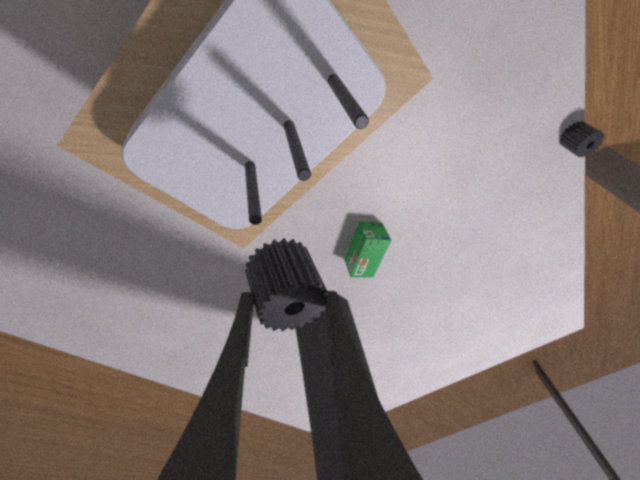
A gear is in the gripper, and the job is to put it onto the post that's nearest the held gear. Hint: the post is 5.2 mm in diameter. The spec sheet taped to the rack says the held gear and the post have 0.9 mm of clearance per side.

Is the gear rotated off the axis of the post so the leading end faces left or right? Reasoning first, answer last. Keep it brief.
Leading end at [277, 263]
20 mm back along its center line: [293, 305]
If it were straight, that would be at [284, 307]
The difference has a component of 9.4 px right
At about 3.07 px/mm, that's 9.4 / 3.07 = 3.1 mm
Its tail end leans asin(3.1 / 20) = 9° that way, so its leading end points left
Final answer: Left
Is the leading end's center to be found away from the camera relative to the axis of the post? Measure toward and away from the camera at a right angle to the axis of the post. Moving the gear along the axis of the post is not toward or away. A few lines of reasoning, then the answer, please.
Leading end at [277, 263], post at [255, 220]
Gap along the axis ≈ 18.3 mm
Pushed straight on, it lands at [272, 231]
Its miss has a component of 12.3 px away from the camera
Scale that way ≈ 1.92 px/mm
Offset = 12.3 / 1.92 = 6.4 mm
Final answer: Yes
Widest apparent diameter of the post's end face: 11 px
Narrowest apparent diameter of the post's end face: 8 px
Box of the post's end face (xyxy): [250, 216, 260, 224]
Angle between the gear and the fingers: 17°
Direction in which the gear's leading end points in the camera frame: [-0.34, -0.65, 0.68]
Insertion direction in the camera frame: [-0.19, -0.68, 0.71]
